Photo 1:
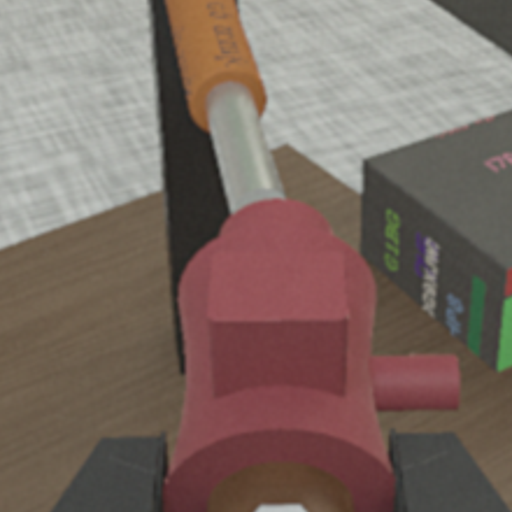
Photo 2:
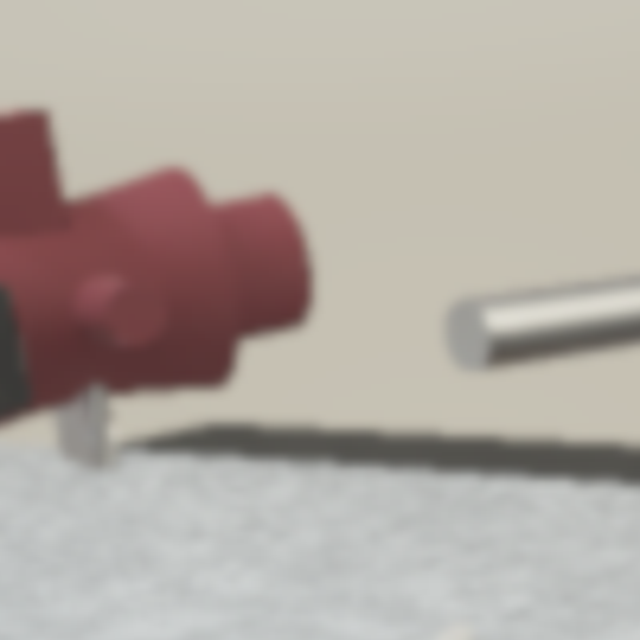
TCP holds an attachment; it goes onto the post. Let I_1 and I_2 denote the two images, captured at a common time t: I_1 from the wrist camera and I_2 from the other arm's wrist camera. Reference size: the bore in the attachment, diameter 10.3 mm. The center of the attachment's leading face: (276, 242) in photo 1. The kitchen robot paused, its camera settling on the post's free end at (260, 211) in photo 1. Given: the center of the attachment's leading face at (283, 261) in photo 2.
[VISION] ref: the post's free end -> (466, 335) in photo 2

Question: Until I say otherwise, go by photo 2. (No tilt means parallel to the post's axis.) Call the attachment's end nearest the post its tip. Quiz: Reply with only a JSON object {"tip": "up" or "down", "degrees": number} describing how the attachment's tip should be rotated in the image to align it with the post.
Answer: {"tip": "down", "degrees": 4}
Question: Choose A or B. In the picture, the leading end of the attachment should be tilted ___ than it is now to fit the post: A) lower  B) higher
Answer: A
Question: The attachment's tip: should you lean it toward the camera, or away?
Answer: away
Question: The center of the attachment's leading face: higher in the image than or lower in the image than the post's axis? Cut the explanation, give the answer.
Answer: Higher
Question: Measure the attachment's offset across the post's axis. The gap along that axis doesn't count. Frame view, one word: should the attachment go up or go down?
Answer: down
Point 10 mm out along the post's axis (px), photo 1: (270, 245)
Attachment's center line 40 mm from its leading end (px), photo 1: (279, 469)
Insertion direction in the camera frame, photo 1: [-0.17, -0.49, 0.86]
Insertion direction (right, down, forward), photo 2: [0.79, -0.20, 0.58]
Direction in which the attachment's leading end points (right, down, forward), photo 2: [0.87, -0.25, 0.43]
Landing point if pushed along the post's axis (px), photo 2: (453, 241)
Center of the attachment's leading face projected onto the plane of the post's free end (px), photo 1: (249, 152)
